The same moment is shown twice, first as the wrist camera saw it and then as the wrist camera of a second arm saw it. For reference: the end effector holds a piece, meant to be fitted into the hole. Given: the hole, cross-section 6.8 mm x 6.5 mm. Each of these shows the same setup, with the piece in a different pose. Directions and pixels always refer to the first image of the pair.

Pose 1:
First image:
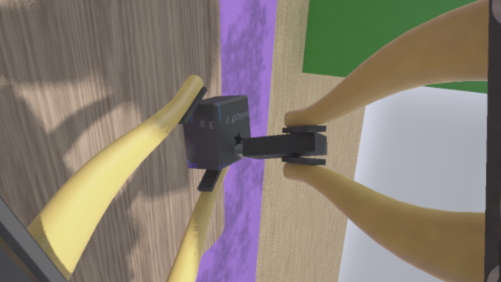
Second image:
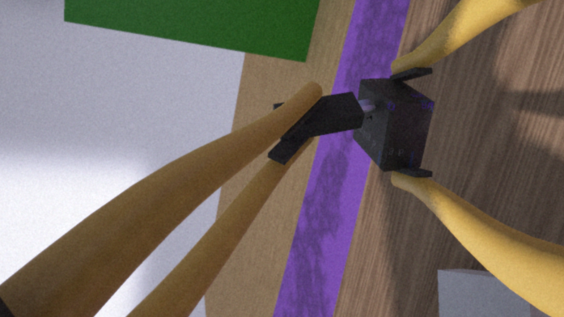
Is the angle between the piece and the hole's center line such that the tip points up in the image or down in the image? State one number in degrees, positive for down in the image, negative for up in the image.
6
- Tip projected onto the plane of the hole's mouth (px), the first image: (235, 150)

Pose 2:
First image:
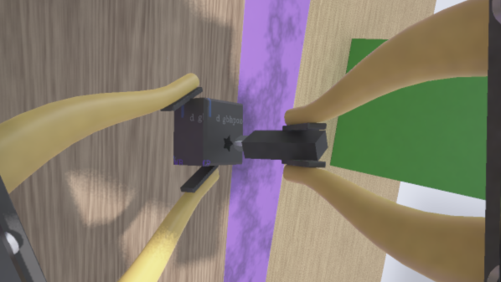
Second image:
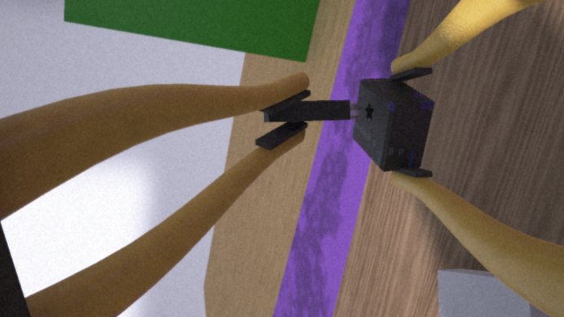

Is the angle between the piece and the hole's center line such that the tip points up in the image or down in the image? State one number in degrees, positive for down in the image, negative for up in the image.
-1
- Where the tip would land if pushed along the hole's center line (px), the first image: (230, 143)

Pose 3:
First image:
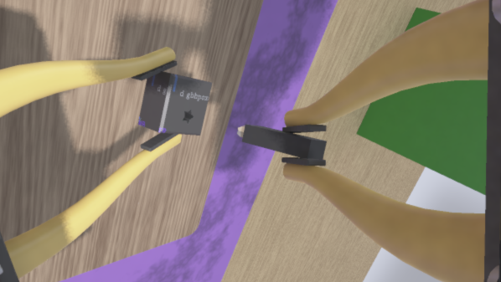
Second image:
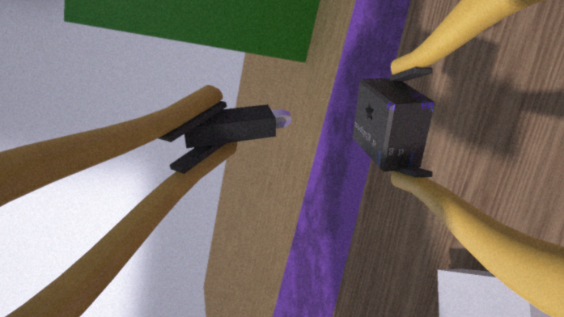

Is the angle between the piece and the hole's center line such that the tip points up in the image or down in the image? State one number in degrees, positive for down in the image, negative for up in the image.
3
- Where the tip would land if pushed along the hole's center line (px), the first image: (190, 114)

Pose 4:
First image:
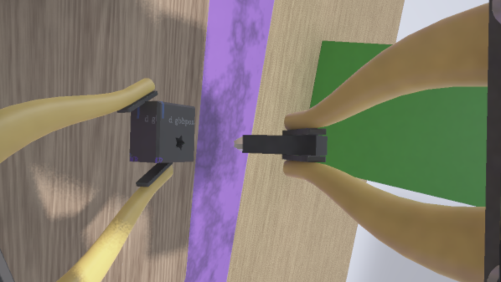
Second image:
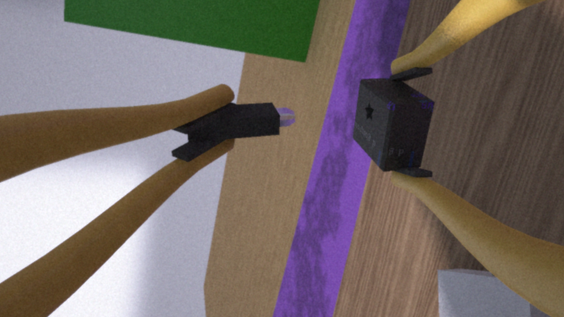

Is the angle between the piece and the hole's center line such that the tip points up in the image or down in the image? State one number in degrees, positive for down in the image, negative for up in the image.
0
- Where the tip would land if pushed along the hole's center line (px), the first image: (179, 142)

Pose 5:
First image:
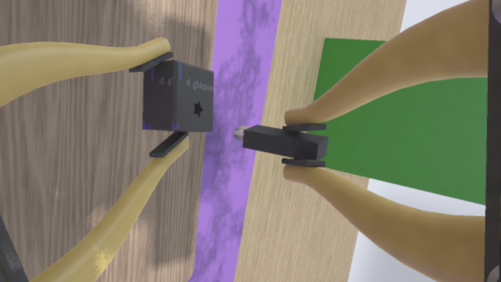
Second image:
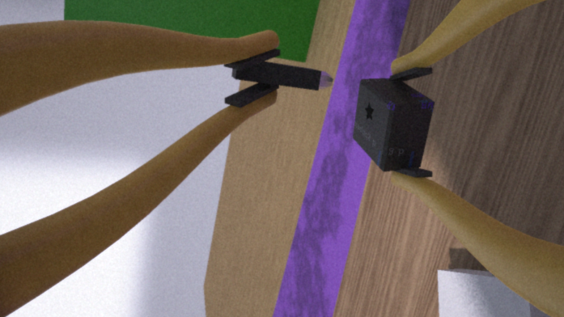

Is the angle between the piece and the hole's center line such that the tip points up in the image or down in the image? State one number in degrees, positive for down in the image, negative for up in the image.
-9
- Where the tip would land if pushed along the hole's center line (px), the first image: (209, 133)
